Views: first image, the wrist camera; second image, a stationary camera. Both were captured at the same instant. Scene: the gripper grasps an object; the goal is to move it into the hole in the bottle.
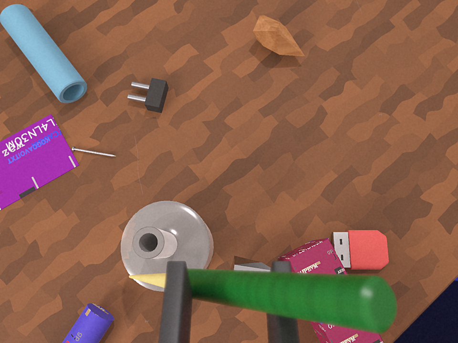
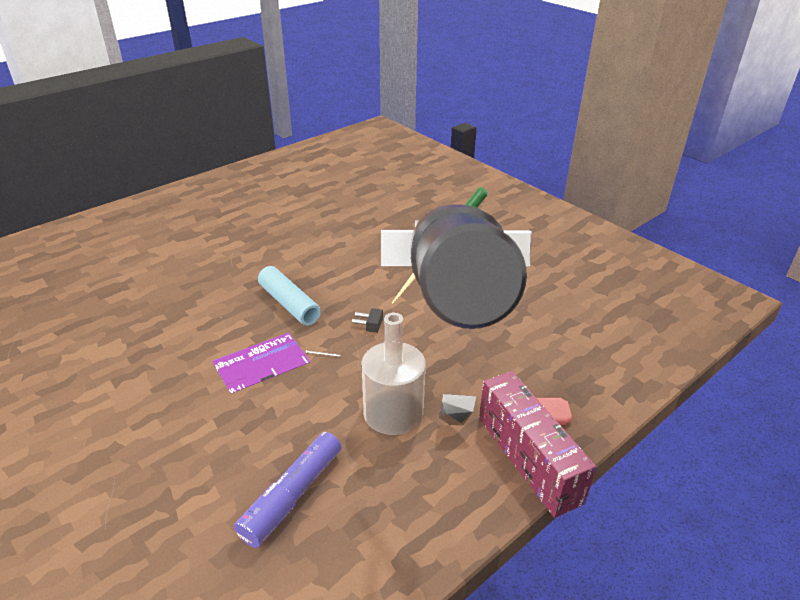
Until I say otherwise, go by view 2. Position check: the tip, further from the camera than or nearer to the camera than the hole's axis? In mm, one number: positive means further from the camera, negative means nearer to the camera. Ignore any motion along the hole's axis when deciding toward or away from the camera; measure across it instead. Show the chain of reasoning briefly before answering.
View 2: tip at (392,303), hole at (393,318)
View 1: tip at (130,276), hole at (148,242)
Let g be the gap along the axis, d the offset away from view 2's camera, and s the offset to the right in view 2
s ≈ -1.0 mm
In view 2 it looks 12.2 mm out along the axis: 0.77 g + 0.63 d = 12.2
In view 1 it looks 14.8 mm across the axis (down is positive): -0.99 d - 0.14 s = 14.8
Solving: g = 28.0 mm, d = -14.8 mm
Answer: -14.8

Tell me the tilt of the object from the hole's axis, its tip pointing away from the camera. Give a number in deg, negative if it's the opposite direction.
-1

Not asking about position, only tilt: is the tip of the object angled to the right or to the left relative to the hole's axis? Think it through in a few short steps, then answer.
Tip at (392,303)
50 mm back along its center line: (428,259)
If it were straight, that would be at (392,250)
The difference has a component of 35.8 px to the right
At about 1.32 px/mm, that's 35.8 / 1.32 = 27.1 mm
Its back end leans asin(27.1 / 50) = 33° that way, so its tip points to the left
Answer: Left
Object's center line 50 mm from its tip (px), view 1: (183,282)
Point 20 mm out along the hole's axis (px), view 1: (138,241)
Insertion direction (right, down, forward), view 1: [0.00, 0.22, 0.98]
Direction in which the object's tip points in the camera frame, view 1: [-0.54, 0.20, 0.82]
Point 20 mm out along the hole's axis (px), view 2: (393,299)
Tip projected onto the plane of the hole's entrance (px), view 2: (392,329)
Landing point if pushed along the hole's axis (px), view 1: (144,273)
